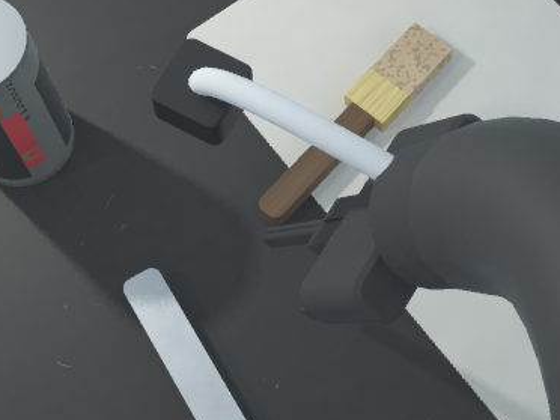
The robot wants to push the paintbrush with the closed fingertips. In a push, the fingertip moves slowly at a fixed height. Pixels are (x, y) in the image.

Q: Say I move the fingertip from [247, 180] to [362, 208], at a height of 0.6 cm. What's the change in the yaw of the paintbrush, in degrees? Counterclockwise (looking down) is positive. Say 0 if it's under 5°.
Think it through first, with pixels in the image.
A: In the image, it goes mostly right.
The center of mass is at [362, 115].
The push's line passes below the center of mass.
Pushing right, below the center of mass, turns it counterclockwise.
Answer: 37
